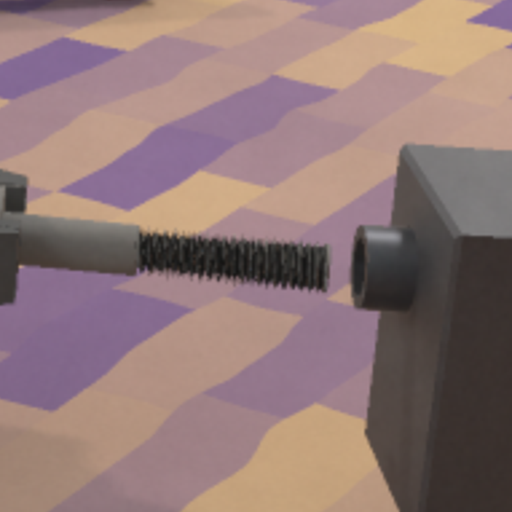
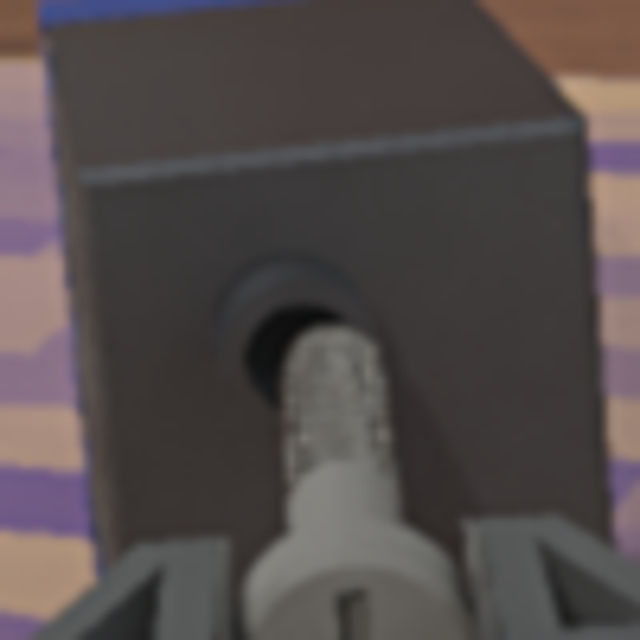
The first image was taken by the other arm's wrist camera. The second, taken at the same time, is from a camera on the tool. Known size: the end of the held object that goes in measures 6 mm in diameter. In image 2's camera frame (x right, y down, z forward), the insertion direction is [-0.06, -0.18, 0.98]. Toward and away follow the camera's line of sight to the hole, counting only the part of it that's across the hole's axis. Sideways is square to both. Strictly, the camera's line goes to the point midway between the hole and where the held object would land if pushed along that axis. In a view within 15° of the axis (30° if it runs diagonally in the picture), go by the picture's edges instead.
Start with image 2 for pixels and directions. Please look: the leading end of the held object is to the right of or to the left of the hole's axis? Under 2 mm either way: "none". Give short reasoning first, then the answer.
Tip at (333, 373), hole at (301, 357)
Gap along the axis ≈ 3.9 mm
Pushed straight in, it lands at (324, 352)
Its miss has a component of 23.6 px right
Scale that way ≈ 16.41 px/mm
Offset = 23.6 / 16.41 = 1.4 mm
Answer: none
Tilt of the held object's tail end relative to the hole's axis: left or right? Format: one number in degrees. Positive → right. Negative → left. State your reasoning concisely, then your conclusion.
Tip at (333, 373)
30 mm back along its center line: (350, 573)
If it were straight, that would be at (417, 568)
The difference has a component of 64.1 px left
At about 20.13 px/mm, that's 64.1 / 20.13 = 3.2 mm
Its tail end leans asin(3.2 / 30) = 6° that way, so its tip points right
Answer: -6
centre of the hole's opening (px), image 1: (358, 267)
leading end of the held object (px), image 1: (327, 268)
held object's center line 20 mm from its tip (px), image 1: (153, 252)
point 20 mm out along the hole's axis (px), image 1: (187, 257)
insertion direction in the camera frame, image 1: [0.96, 0.01, 0.27]
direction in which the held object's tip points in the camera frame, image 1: [0.98, 0.07, 0.17]
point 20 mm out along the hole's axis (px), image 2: (348, 474)
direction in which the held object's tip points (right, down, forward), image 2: [0.05, -0.18, 0.98]
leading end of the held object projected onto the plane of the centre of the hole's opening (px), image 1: (361, 270)
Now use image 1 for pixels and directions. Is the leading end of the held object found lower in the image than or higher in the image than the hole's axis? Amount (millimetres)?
0.4 mm lower
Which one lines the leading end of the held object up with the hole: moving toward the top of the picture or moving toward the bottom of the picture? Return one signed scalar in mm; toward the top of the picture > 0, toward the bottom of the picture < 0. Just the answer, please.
0.4
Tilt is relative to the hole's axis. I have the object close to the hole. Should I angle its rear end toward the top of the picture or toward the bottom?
Bottom
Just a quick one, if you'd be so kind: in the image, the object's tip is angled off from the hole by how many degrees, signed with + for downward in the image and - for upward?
+2°
